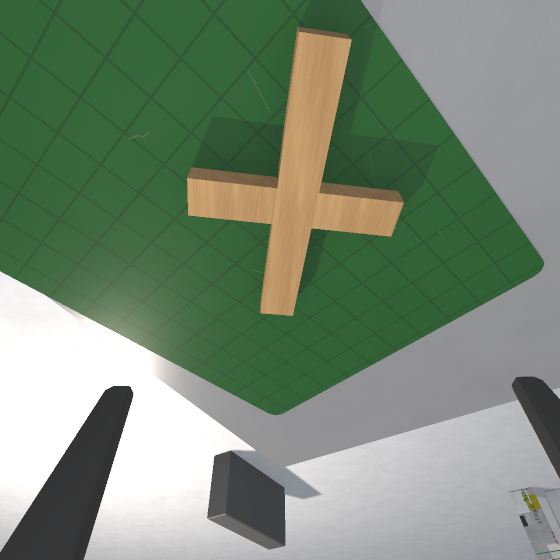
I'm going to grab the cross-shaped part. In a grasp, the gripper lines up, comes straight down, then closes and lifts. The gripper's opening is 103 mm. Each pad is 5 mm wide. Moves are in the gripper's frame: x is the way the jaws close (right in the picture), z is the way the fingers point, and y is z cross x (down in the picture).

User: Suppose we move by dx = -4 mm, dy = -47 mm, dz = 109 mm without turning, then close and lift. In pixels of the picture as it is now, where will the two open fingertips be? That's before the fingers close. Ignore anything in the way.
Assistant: (166, 90) and (421, 83)

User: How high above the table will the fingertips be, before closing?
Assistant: 4 mm

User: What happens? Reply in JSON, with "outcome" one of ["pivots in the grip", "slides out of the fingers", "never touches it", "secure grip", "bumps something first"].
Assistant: {"outcome": "secure grip"}
